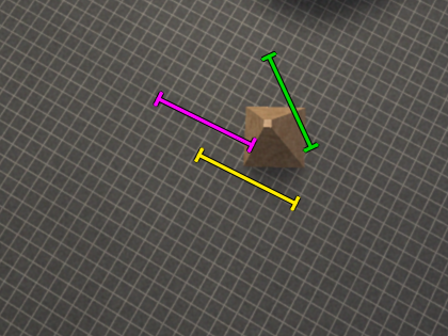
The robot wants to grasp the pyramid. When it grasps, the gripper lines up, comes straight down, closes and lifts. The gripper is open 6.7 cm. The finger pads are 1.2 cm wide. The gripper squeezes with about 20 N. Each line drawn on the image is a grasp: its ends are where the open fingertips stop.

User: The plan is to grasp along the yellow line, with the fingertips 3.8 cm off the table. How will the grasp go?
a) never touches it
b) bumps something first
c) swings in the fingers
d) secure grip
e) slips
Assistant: a
